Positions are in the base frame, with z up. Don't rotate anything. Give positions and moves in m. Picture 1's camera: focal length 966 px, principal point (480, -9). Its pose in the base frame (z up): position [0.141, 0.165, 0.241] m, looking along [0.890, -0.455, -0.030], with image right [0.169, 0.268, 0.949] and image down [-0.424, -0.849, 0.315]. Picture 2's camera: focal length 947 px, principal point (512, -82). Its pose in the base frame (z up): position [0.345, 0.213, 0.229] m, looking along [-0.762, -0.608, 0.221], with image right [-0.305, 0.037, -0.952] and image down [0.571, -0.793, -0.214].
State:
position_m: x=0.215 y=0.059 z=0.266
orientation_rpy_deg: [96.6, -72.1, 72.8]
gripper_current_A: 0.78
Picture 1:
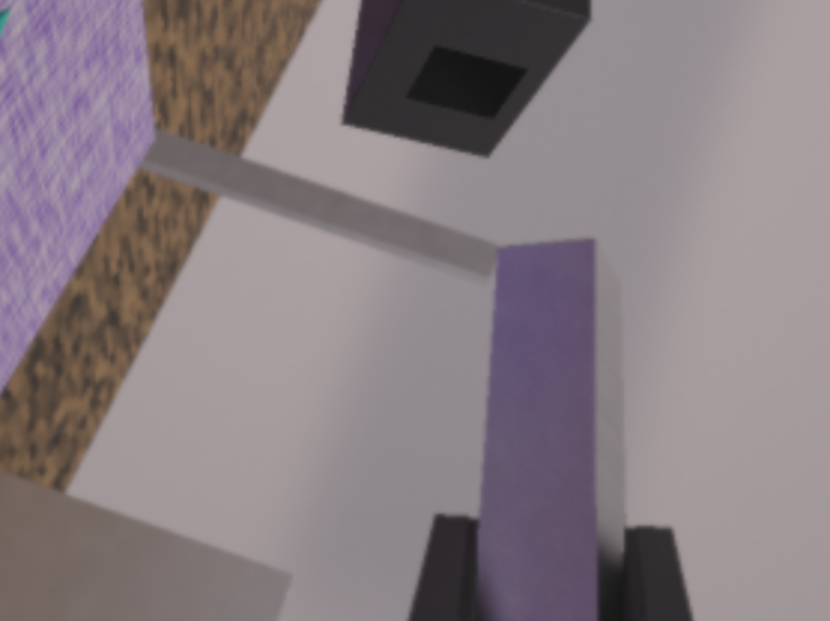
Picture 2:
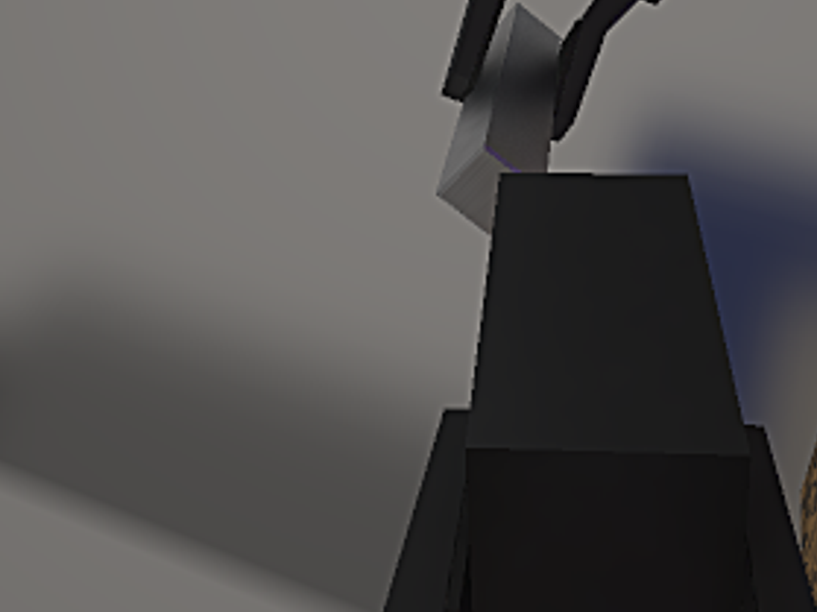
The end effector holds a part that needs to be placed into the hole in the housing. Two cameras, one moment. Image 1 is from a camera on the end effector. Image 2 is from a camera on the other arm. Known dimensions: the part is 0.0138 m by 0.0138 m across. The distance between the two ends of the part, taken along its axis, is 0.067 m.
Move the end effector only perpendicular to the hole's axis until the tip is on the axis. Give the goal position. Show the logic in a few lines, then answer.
Now at x=0.215 y=0.059 z=0.266
Move by x=-0.004 y=0.000 z=-0.015
x: 0.215 - 0.004 = 0.211
y: 0.059 + 0.000 = 0.059
z: 0.266 - 0.015 = 0.251
Final answer: x=0.211 y=0.059 z=0.251
